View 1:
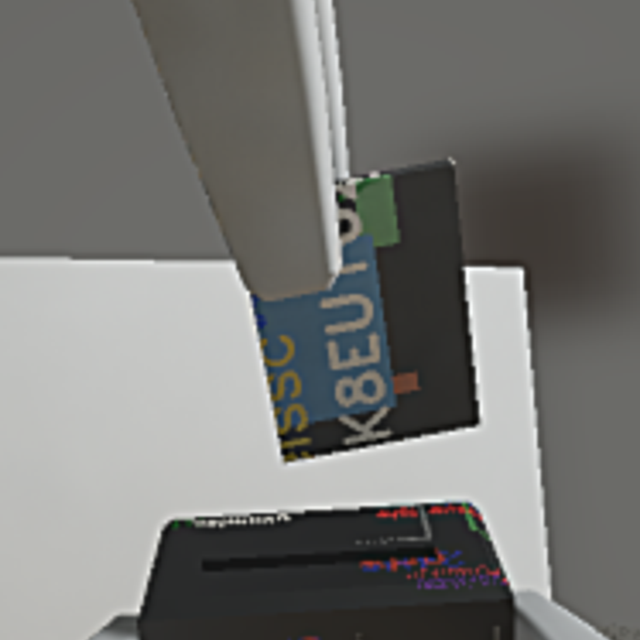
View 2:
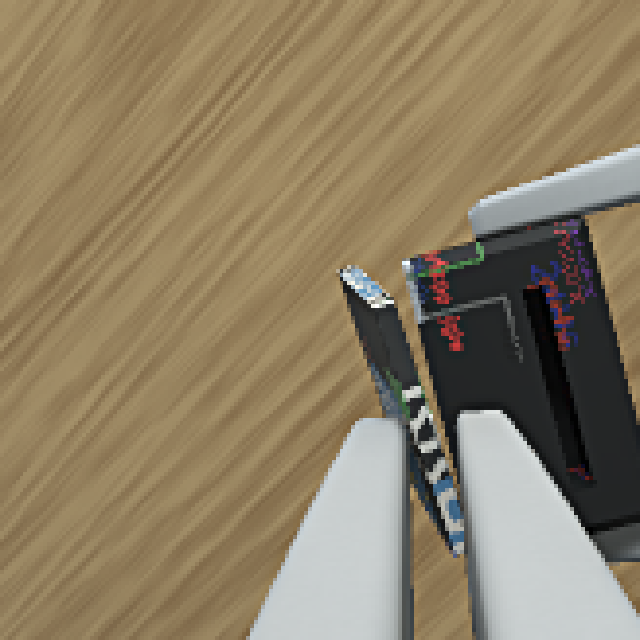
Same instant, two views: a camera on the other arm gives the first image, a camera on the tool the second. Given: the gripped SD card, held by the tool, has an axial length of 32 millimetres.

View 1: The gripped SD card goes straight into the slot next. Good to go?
Not yet. Tilt the gripped SD card's tail end 6° to the right and 8° away from the viewer, pivoting on its leading end. Twist it 4° clockwise, as seen from its tail end. Move the gripped SD card 8 mm to the left and 20 mm toward the viewer. Then slide it straight in.

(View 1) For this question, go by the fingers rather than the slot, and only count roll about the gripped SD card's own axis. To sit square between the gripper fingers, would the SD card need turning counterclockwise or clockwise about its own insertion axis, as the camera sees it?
Clockwise
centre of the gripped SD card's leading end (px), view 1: (381, 441)
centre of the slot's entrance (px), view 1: (318, 558)
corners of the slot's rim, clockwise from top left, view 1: (201, 560), (434, 546), (438, 557), (199, 572)
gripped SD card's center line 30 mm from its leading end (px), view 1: (344, 199)
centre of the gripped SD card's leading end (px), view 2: (378, 366)
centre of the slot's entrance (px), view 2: (558, 388)
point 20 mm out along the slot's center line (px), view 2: (580, 413)
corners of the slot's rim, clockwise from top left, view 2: (521, 290), (544, 284), (595, 486), (573, 492)
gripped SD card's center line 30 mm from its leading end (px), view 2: (421, 425)
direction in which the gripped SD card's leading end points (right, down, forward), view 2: [-0.16, -0.04, 0.99]
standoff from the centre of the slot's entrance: 5 mm
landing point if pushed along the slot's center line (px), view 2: (379, 361)
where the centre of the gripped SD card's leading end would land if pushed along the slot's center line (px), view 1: (382, 483)

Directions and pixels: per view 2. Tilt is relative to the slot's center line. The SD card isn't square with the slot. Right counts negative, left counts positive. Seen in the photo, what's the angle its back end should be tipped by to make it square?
9°

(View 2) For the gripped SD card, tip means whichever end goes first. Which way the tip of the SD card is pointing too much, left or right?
It points too much to the left.

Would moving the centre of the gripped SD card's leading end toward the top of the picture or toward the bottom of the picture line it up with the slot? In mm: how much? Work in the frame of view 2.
down, 3 mm

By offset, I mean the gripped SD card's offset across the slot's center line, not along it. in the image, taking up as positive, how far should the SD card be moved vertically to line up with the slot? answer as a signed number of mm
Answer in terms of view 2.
-3 mm
